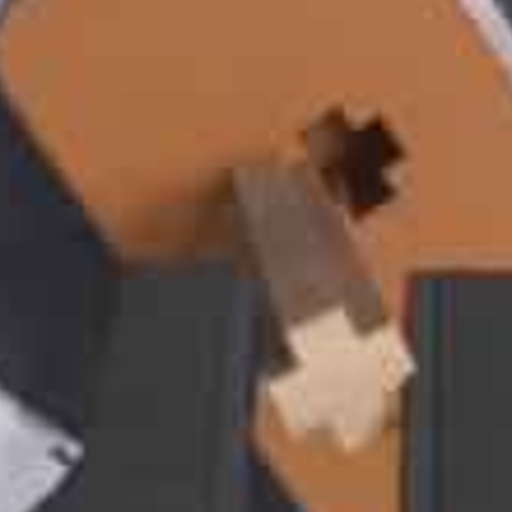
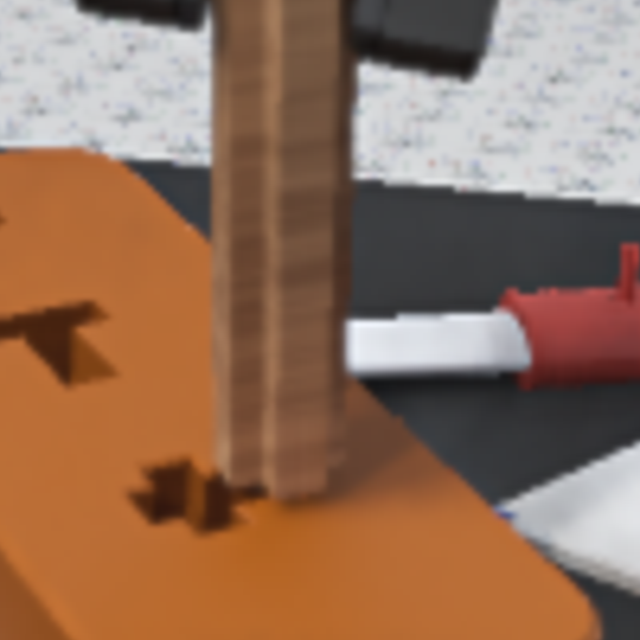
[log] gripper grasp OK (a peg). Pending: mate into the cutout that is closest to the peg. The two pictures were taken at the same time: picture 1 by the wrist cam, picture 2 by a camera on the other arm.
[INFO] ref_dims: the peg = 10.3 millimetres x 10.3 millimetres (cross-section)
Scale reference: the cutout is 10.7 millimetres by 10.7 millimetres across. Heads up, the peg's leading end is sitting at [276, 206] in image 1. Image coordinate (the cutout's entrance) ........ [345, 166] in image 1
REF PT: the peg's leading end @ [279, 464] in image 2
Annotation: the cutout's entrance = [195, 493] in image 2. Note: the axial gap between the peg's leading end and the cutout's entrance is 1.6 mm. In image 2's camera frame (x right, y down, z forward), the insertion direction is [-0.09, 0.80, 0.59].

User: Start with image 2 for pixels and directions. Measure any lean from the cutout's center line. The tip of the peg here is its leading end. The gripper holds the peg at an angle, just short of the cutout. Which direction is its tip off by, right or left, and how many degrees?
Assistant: Right, 5 degrees

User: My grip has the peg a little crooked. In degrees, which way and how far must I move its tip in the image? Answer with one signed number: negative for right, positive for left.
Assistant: 5°

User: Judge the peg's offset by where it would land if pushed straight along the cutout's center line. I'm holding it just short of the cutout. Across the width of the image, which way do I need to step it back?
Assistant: To the left.

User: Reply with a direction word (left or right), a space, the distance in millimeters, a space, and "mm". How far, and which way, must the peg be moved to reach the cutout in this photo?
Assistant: left 6.9 mm

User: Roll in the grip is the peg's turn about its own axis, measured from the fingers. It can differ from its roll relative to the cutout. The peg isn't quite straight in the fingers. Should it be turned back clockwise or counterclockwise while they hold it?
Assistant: It should be turned back clockwise, 26 degrees.

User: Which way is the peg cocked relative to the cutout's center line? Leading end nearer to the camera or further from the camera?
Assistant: further

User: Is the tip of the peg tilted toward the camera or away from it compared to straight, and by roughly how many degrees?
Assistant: Away from the camera, 3°

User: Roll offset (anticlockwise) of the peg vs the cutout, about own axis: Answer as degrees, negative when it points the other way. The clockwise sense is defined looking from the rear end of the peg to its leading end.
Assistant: -9

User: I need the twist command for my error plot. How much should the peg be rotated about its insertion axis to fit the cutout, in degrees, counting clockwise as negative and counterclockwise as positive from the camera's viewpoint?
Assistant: 9°

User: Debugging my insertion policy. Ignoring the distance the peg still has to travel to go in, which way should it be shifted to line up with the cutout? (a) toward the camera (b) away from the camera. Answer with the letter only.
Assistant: a
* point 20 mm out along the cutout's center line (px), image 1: [355, 228]
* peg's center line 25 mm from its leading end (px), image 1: [302, 276]
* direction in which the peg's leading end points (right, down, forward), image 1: [-0.15, -0.19, 0.97]
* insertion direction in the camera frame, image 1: [-0.07, -0.24, 0.97]
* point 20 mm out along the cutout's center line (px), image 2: [213, 286]
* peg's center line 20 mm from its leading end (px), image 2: [281, 262]
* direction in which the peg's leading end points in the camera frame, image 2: [-0.01, 0.78, 0.63]
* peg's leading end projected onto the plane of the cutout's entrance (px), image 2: [277, 480]
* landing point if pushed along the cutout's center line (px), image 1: [275, 201]
